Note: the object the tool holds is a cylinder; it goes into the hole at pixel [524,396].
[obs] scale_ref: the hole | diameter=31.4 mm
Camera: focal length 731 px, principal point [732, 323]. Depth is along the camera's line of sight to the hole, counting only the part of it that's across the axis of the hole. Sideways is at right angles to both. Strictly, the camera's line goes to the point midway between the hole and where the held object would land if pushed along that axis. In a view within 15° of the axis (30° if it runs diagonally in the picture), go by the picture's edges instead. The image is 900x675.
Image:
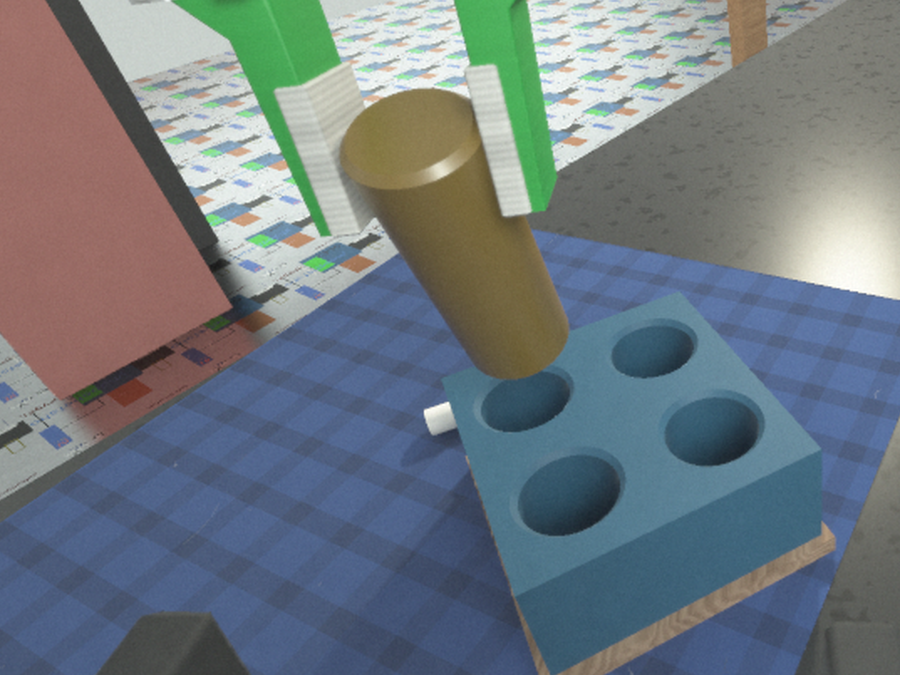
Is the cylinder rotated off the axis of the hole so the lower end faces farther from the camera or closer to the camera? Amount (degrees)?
Farther, 18.3°
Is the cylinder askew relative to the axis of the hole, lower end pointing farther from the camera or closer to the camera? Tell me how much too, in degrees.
Farther, 18.3°
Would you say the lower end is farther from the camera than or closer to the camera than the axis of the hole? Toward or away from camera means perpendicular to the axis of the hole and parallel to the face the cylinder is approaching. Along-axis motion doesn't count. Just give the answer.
Closer
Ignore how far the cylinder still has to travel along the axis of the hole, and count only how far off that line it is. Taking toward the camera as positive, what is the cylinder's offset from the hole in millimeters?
17.3 mm
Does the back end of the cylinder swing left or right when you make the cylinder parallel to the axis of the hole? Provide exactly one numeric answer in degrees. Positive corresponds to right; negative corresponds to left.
+6.0
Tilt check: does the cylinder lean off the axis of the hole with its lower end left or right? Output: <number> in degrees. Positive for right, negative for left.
+6.0
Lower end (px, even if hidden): [520, 338]
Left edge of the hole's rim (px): [479, 411]
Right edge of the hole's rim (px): [567, 381]
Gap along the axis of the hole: 0.0364 m
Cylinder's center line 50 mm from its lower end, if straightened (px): [472, 192]
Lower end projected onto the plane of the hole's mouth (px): [547, 422]
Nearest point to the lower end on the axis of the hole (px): [496, 313]
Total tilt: 19.2°
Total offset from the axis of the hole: 0.0179 m
